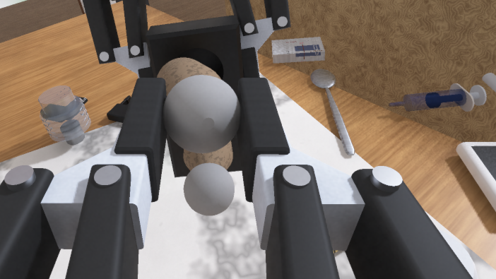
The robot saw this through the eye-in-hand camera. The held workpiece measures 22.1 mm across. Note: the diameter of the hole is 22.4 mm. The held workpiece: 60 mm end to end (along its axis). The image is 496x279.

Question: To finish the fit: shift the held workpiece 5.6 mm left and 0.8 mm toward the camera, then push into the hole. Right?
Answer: No. That move goes the wrong way. Tilt the held workpiece's back end 7° left and 16° away from the camera, pivoting on its leading end. Shift the held workpiece 5.6 mm right and 0.8 mm toward the camera. Then slide it straight in.
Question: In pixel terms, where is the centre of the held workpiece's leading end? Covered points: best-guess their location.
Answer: [183, 85]
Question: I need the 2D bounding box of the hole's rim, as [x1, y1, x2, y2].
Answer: [172, 48, 223, 96]
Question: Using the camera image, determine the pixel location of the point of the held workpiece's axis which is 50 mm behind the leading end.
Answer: [201, 113]
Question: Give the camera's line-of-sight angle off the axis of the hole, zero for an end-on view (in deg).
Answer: 22°
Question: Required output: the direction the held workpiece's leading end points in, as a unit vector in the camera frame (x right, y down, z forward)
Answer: [-0.14, -0.18, 0.97]
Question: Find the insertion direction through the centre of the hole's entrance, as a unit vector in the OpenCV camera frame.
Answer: [0.01, -0.44, 0.90]
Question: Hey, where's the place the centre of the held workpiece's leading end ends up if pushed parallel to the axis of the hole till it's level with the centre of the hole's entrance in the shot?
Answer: [184, 73]
